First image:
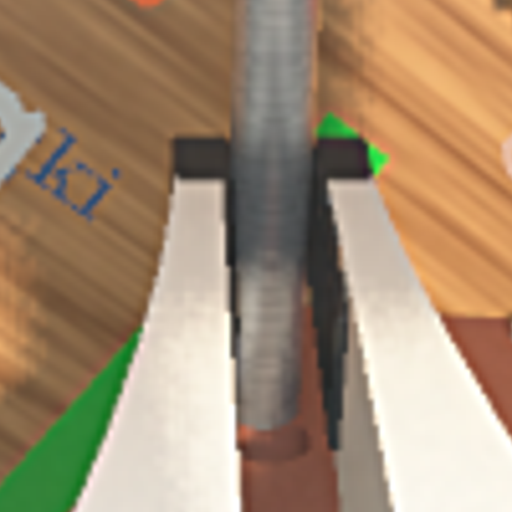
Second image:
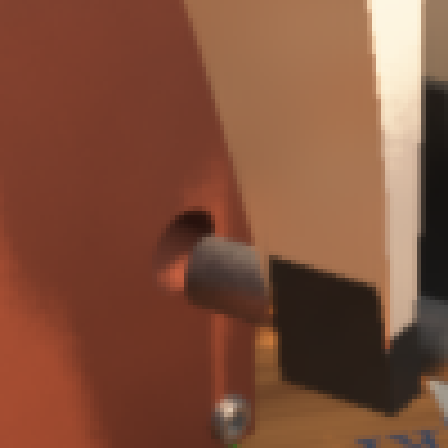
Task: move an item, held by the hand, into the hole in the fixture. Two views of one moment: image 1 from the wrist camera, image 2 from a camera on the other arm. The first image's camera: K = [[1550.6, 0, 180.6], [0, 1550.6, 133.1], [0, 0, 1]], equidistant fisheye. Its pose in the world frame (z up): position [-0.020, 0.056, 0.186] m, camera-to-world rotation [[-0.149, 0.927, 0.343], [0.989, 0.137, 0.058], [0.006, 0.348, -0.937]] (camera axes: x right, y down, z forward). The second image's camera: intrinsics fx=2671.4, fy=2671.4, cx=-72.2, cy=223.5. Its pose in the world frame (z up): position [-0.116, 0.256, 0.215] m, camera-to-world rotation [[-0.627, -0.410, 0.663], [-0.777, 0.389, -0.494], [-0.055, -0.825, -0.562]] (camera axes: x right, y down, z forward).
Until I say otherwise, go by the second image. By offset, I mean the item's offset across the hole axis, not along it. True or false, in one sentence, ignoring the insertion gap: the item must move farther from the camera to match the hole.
False, it must not move farther from the camera.
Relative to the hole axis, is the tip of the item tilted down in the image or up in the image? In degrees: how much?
Down, 9°
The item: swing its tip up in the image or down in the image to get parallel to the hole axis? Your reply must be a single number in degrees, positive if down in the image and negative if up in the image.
-9
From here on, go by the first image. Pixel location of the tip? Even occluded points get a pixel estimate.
[262, 405]
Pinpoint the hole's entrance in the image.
[263, 437]
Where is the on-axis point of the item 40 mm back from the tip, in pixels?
[273, 88]
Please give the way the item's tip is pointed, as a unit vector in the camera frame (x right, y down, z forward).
[0.00, 0.88, 0.48]
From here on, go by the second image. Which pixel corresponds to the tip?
[206, 271]
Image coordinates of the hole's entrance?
[183, 250]
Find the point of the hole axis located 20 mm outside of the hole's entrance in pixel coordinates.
[315, 321]
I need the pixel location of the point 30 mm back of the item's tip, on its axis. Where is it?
[424, 337]
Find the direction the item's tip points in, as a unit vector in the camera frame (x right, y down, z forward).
[-0.72, -0.23, 0.66]
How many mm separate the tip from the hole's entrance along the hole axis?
3 mm
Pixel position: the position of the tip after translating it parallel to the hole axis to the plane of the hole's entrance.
[185, 260]
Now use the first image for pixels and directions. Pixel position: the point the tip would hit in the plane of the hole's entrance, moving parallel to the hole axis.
[259, 430]
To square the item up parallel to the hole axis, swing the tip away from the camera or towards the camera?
Towards
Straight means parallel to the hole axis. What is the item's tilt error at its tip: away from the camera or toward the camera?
The tip is off by 9° away from the camera.
